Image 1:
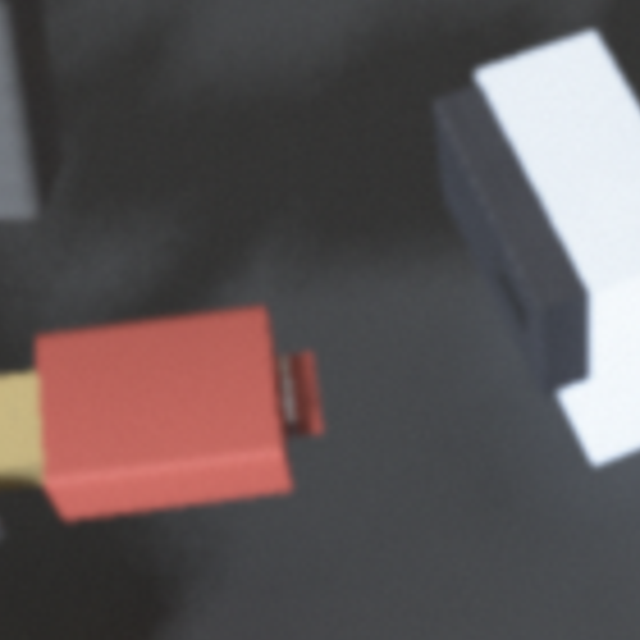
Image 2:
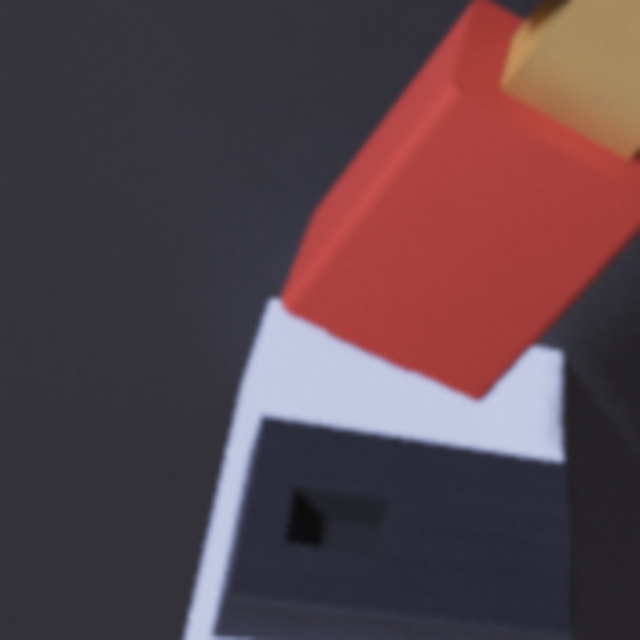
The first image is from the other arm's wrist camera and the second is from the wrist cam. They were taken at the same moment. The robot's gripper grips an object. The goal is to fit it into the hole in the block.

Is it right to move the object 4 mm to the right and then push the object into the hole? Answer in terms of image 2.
Not yet. Swing the object's back end 13.6 deg to the left, pivoting on its tip. Roll it 7.0 deg anticlockwise, as seen from its back end. Then make that move, and slide it straight in.
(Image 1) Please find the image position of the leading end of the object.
(317, 392)
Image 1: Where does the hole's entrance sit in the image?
(509, 292)
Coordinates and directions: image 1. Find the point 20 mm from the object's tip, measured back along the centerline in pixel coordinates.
(173, 411)
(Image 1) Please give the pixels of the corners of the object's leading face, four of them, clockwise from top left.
(312, 354), (315, 369), (322, 431), (319, 416)
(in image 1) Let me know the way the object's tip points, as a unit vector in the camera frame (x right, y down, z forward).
[0.99, -0.13, 0.10]
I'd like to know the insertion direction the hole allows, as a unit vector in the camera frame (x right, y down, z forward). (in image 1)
[0.92, -0.33, 0.21]
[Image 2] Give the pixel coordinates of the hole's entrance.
(339, 520)
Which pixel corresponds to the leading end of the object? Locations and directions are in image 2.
(373, 334)
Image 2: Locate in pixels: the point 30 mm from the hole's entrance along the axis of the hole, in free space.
(410, 348)
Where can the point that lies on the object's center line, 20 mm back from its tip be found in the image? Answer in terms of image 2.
(473, 214)
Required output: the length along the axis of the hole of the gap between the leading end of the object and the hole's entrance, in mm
30
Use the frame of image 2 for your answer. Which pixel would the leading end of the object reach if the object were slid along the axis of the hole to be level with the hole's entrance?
(305, 509)
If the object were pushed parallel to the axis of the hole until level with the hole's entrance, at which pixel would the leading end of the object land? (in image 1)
(520, 317)
